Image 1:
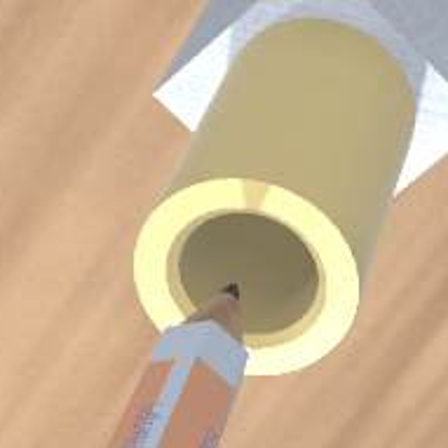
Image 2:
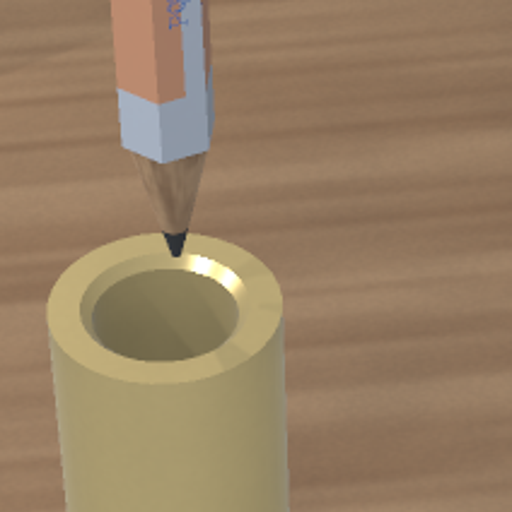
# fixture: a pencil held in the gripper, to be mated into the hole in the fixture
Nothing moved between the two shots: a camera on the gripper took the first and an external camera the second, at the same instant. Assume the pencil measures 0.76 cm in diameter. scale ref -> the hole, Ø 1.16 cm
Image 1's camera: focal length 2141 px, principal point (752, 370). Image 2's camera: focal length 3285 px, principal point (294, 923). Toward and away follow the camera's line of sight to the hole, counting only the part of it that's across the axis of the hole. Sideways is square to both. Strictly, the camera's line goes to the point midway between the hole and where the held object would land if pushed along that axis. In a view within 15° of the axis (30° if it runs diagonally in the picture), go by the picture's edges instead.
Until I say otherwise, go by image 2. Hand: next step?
It's lined up and straight, so guide it straight in.
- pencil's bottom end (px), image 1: (233, 287)
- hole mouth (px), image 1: (246, 279)
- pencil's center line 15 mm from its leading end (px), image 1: (191, 384)
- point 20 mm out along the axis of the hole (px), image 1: (192, 407)
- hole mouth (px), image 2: (164, 306)
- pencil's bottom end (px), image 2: (176, 254)
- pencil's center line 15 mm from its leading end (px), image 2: (165, 93)
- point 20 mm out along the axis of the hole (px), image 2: (150, 94)
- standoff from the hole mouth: 4 mm
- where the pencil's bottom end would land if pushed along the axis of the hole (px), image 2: (179, 297)
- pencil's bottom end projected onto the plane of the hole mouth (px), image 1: (244, 262)
